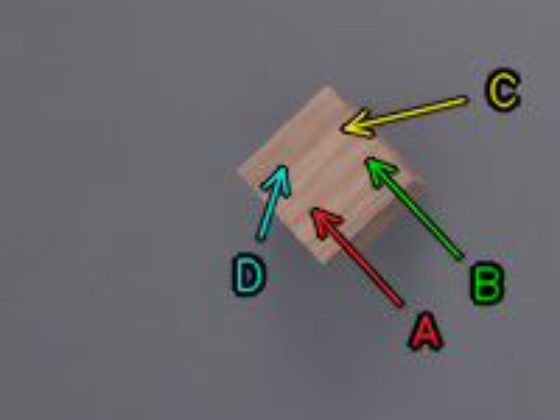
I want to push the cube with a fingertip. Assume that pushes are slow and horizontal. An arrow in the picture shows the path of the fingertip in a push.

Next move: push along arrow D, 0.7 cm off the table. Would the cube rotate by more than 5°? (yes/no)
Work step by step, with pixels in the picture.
The push goes from (260, 237) to (282, 169).
In the picture, it goes mostly up.
The center of mass is at (339, 180). Projected to the push's height, it's at (348, 183).
The push's line passes left of the center of mass.
Pushing up, left of the center of mass, turns it clockwise.
Answer: yes
